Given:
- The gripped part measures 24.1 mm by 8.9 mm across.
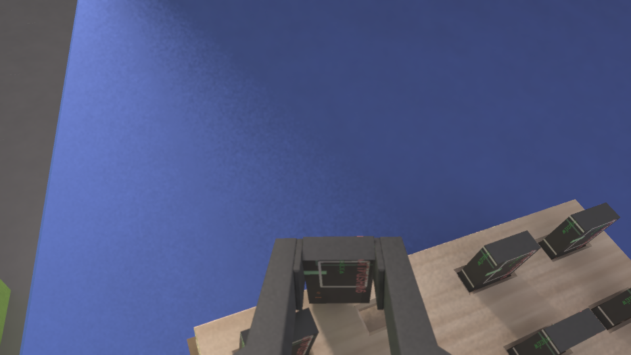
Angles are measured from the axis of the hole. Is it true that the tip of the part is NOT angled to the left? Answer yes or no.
yes
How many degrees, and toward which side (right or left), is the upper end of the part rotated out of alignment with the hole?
12° to the left
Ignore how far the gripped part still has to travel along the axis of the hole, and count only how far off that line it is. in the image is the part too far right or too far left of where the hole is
too far left
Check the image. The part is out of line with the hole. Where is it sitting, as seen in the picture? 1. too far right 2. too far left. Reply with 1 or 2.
2
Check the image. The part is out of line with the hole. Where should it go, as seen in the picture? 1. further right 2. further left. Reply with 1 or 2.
1
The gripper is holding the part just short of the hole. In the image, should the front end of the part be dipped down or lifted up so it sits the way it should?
down
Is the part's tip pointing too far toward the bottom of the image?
No
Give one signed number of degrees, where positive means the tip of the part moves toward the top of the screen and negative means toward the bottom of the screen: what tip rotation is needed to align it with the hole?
-2
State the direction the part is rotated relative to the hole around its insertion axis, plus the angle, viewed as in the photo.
clockwise, 24°
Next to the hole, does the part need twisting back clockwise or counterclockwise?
counterclockwise
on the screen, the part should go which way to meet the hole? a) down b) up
a
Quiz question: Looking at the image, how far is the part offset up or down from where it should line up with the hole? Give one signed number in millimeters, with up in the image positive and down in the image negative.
+3.9 mm
